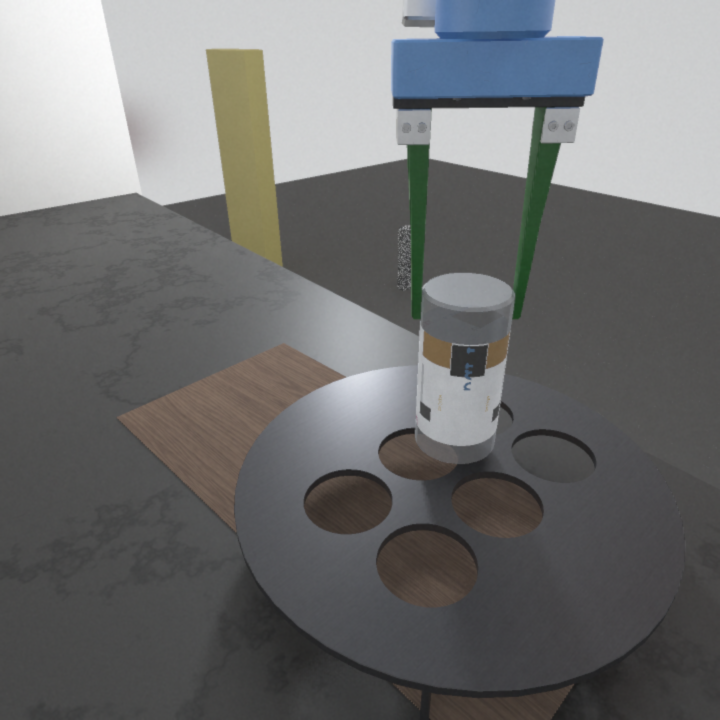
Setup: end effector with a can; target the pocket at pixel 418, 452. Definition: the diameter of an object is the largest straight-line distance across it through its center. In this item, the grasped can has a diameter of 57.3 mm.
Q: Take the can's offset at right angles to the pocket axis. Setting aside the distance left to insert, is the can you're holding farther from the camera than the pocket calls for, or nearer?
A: Farther
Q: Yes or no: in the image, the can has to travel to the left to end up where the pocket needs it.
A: Yes
